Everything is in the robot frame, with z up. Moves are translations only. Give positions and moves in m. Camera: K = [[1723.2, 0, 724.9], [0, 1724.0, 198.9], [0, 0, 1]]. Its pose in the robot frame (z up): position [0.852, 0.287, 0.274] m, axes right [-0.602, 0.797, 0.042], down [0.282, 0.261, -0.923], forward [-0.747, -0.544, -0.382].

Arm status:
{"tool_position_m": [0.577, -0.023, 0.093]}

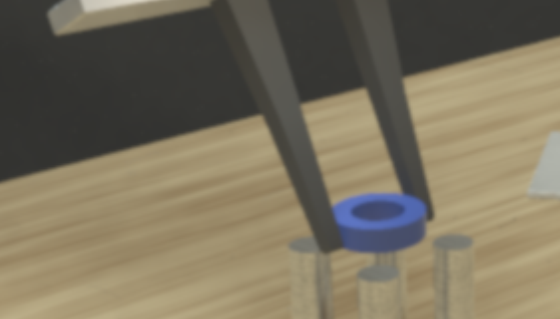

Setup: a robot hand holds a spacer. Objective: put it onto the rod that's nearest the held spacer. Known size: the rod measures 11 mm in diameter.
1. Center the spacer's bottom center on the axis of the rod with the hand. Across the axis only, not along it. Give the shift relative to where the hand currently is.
[0.000, -0.001, 0.000]

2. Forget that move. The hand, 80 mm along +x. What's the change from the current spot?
[0.080, 0.000, 0.000]
